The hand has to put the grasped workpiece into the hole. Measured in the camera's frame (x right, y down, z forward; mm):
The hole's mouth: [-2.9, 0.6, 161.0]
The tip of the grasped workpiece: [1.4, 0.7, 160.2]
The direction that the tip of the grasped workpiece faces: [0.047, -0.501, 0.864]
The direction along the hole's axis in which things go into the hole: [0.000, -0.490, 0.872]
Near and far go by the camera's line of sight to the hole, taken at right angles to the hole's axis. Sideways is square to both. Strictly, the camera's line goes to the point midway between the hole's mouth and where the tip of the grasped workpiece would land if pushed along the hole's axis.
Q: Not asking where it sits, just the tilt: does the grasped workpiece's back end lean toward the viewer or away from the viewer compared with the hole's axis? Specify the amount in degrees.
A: away, 1°

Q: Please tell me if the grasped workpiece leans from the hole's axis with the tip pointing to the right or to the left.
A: right

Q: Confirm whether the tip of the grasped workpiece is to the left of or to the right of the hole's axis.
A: right
